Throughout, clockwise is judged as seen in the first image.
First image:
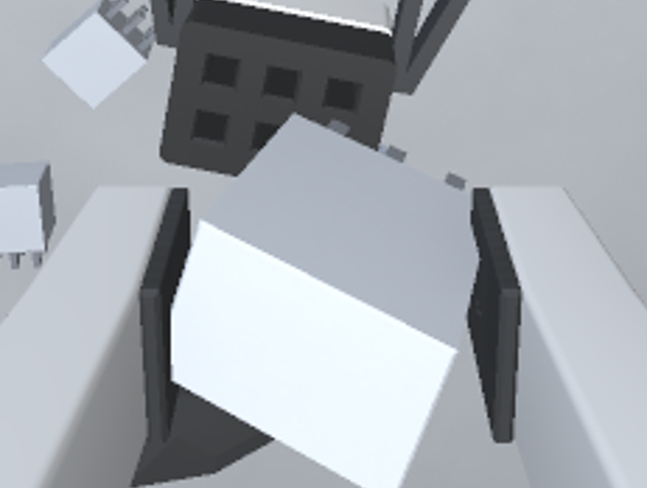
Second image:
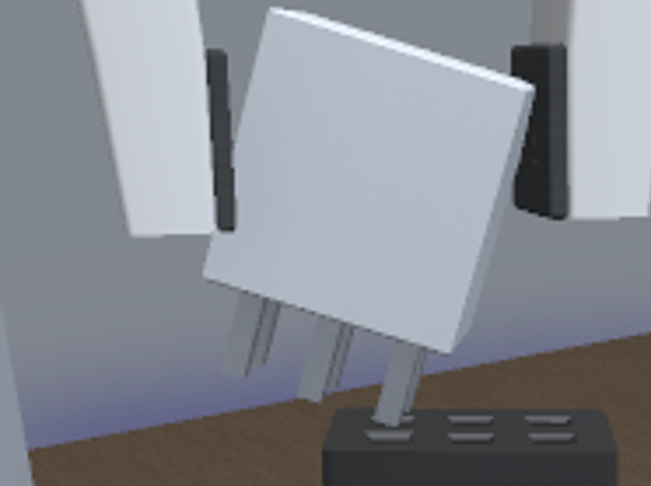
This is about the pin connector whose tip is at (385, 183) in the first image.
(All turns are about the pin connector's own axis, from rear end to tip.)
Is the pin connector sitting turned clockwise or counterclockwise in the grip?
clockwise

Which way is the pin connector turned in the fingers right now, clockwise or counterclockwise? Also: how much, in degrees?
19° clockwise
